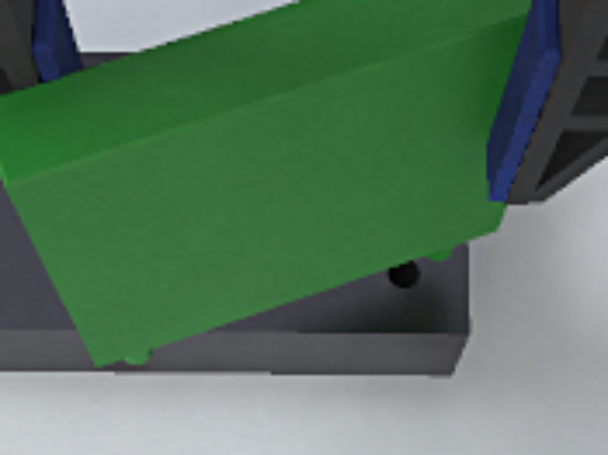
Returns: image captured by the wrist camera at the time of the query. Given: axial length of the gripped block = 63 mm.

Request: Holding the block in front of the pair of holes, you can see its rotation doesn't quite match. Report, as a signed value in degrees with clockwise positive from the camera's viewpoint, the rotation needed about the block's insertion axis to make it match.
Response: +21 degrees
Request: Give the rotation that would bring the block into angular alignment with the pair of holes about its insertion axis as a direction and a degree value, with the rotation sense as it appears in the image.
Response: clockwise 21 deg
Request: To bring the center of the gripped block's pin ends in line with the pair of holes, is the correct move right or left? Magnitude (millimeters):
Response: 5 mm left
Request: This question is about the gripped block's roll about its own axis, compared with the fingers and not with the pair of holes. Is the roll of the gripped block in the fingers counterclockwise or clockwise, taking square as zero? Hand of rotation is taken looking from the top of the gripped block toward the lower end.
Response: Counterclockwise
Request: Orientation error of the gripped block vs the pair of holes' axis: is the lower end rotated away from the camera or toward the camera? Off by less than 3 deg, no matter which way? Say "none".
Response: none
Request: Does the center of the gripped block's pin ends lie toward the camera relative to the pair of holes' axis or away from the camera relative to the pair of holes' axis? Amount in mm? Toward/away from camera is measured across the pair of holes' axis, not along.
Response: 8 mm toward
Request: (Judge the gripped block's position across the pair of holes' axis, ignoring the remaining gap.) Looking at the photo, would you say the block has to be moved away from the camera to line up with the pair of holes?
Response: Yes
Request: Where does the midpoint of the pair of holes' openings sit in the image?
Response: [252, 271]
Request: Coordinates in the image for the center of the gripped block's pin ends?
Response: [288, 299]
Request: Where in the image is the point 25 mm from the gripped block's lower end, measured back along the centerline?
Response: [288, 224]
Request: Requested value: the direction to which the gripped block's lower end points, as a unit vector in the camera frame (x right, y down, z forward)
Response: [-0.02, 0.22, 0.97]
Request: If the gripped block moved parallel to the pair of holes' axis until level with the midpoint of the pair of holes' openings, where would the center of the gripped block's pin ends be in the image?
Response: [288, 318]
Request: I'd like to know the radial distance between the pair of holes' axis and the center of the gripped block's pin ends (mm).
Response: 9
